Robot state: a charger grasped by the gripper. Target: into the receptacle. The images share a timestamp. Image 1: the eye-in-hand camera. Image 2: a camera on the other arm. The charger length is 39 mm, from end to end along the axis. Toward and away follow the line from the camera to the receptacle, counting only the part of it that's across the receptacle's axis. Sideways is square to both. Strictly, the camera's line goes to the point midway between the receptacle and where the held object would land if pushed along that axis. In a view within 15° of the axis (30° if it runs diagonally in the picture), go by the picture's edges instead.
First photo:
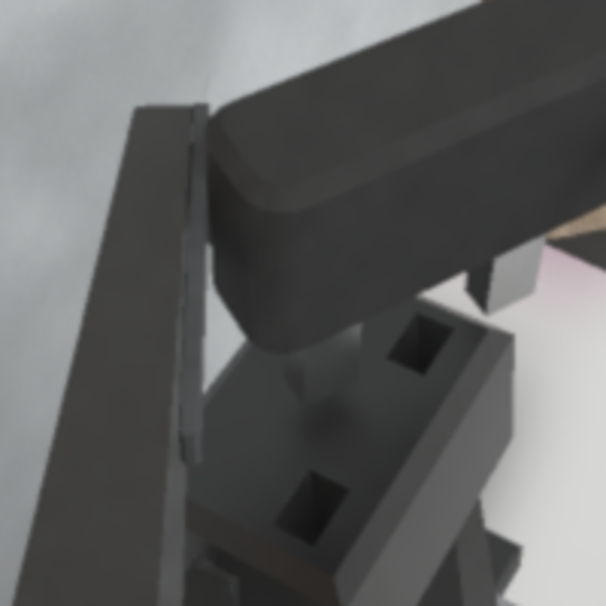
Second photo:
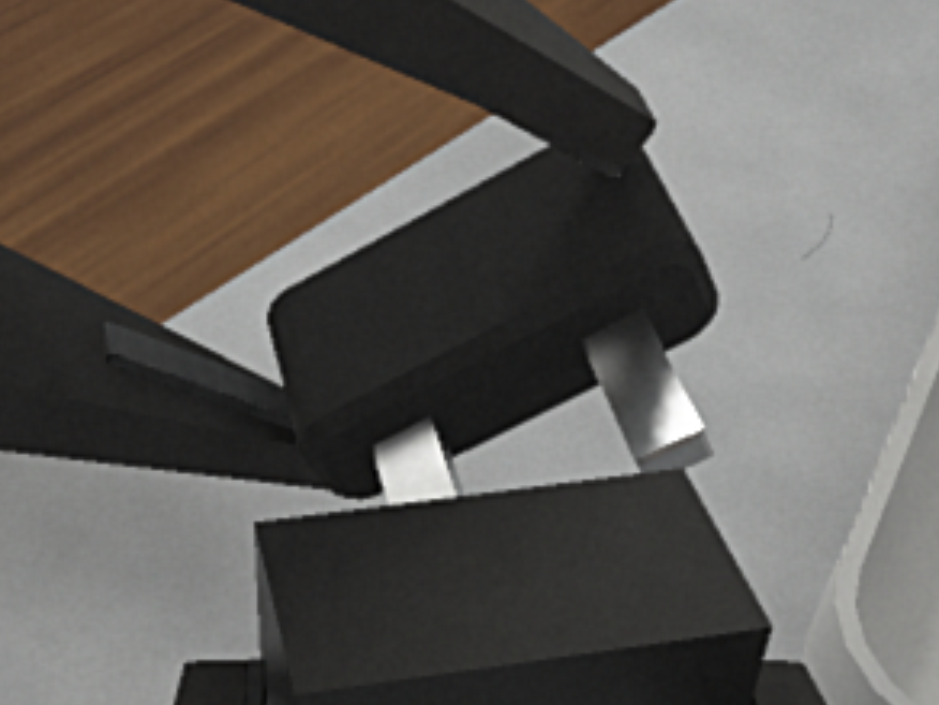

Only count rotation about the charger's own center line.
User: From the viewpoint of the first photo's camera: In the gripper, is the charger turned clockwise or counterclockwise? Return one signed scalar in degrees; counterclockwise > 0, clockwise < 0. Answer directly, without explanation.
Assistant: +29
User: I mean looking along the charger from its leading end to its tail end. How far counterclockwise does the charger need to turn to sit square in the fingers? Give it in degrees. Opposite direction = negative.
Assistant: +29
